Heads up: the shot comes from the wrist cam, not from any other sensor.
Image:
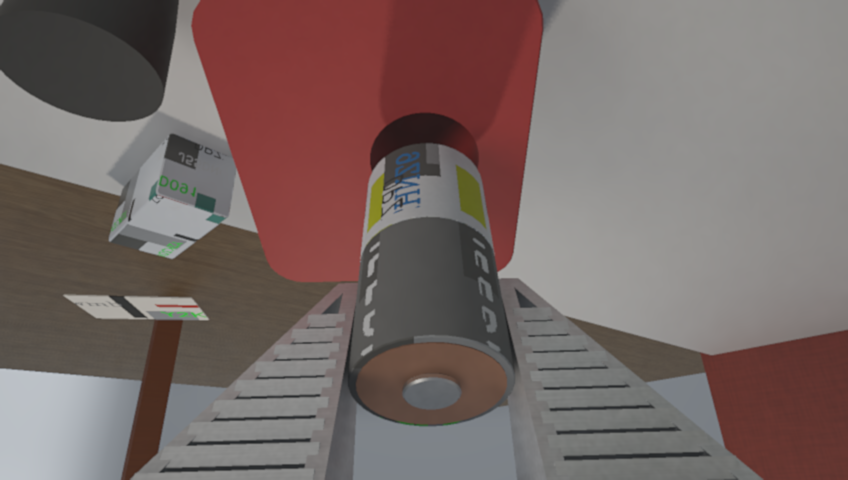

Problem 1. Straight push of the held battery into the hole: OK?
Yes. It's lined up and straight, so push it straight in.

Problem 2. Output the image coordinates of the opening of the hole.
(424, 161)

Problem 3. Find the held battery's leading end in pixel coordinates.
(425, 191)

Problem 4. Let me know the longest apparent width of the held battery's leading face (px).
114 px

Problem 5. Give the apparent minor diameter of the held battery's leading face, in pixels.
91 px

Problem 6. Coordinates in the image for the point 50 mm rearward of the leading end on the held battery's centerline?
(431, 387)

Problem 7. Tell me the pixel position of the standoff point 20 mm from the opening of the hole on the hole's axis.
(425, 214)

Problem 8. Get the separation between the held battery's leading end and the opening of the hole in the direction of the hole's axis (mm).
11.7 mm

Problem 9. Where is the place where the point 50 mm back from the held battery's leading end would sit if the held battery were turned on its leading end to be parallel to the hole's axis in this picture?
(431, 388)

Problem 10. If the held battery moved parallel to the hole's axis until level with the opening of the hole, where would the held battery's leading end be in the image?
(424, 162)
